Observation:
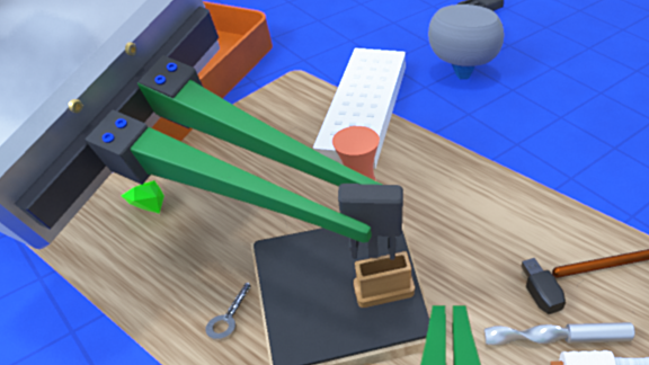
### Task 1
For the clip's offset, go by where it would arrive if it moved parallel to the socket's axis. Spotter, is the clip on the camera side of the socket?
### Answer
No

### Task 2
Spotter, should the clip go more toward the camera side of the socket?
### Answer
Yes

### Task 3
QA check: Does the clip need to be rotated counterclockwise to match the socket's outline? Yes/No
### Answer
Yes

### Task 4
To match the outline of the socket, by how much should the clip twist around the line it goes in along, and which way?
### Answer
Anticlockwise, 14.3°.

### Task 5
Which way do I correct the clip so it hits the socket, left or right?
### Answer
right

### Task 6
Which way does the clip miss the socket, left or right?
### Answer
left

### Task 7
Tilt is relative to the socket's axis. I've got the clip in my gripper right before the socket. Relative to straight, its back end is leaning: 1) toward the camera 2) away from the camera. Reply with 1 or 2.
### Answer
2

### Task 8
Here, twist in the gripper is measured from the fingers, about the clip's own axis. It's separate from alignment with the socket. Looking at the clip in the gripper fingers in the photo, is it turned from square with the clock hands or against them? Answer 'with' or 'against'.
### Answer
against
